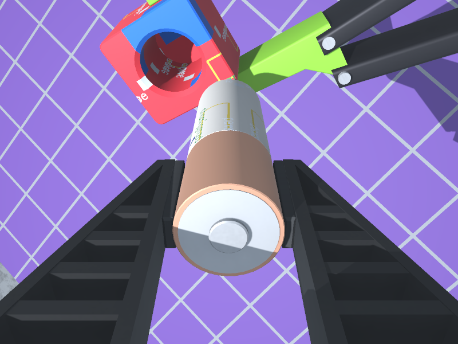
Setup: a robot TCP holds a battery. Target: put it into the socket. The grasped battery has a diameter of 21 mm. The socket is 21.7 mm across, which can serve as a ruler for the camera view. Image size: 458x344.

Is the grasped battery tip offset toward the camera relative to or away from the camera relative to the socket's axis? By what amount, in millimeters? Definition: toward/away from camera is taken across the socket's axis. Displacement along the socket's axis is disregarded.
Away, 4.6 mm

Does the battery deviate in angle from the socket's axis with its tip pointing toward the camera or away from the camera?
Away

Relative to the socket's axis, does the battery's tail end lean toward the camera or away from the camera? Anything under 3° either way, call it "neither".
Toward

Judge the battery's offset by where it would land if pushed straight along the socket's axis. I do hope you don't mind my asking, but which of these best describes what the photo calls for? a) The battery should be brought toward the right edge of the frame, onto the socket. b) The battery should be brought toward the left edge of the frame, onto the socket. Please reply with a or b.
b

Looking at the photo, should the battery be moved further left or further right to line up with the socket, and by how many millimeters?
Further left, 23.1 mm
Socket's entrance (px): (170, 64)
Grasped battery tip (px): (229, 109)
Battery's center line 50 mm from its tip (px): (229, 181)
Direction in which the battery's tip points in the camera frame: [0.00, -0.46, 0.89]
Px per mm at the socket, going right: 3.0
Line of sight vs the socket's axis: 25°
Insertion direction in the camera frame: [0.05, -0.59, 0.80]
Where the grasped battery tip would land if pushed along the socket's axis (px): (231, 94)
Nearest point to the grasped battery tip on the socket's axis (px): (164, 78)
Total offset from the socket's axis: 23.6 mm
